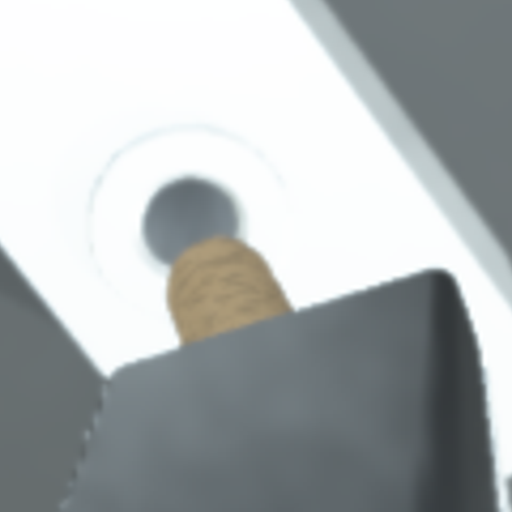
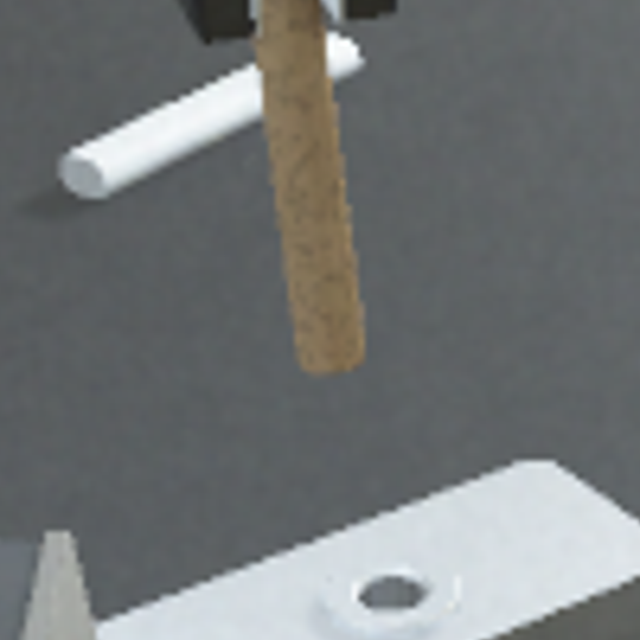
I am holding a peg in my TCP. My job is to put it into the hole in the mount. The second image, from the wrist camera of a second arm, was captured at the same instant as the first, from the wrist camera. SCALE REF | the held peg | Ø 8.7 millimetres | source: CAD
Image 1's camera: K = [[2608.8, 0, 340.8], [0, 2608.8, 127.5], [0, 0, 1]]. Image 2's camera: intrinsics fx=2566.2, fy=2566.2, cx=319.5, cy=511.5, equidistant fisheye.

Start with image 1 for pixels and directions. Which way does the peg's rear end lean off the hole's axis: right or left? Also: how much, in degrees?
4.8° right

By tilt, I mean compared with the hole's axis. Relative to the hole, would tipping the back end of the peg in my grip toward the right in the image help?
No

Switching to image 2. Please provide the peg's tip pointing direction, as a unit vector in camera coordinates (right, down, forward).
[0.12, 0.88, 0.46]

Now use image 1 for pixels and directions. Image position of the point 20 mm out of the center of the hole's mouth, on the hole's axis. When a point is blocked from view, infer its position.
x=198, y=304

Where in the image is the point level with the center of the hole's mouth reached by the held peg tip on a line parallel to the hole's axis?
x=203, y=162

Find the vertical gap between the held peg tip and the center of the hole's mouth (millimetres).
33.7

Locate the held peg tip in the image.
x=220, y=290

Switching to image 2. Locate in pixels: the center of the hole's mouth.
x=391, y=588

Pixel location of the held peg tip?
x=332, y=362

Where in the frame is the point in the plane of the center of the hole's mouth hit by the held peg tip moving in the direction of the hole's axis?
x=346, y=584

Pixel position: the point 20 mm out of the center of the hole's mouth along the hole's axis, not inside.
x=385, y=459

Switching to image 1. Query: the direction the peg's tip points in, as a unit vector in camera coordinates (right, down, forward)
[-0.17, -0.21, 0.96]

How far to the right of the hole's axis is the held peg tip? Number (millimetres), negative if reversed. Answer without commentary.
1.9

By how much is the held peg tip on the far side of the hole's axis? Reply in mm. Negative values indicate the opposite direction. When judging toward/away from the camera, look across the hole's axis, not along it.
-5.9

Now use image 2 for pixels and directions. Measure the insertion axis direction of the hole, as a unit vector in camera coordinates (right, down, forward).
[0.06, 0.85, 0.53]

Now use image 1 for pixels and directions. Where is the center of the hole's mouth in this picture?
x=190, y=227

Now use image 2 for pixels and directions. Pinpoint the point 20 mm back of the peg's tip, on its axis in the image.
x=313, y=215

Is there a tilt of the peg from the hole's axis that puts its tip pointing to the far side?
No
